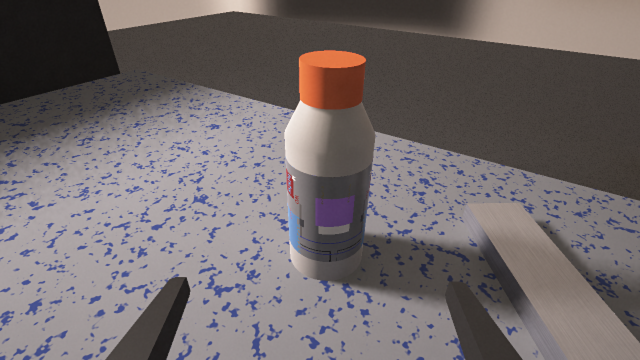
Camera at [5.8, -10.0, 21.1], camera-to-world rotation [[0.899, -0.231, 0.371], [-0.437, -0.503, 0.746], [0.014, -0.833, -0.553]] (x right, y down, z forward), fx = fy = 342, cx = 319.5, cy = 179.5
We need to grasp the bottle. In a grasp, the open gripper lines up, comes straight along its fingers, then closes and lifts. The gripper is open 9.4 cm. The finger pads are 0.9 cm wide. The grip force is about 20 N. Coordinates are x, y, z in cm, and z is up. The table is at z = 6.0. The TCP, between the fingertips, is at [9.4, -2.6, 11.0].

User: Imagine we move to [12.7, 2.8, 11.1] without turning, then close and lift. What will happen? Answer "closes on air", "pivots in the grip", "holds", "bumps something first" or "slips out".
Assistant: holds
